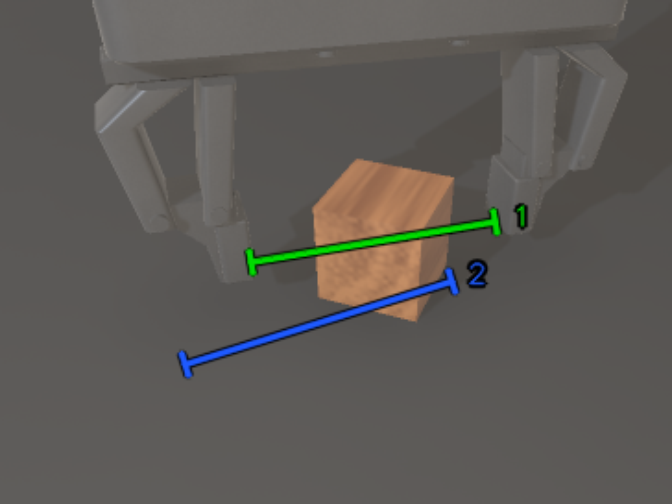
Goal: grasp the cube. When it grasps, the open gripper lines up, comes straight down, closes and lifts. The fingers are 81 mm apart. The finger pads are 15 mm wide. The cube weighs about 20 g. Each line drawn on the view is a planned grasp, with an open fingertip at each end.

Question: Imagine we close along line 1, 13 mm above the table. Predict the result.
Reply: It's held firmly, and lifts cleanly.
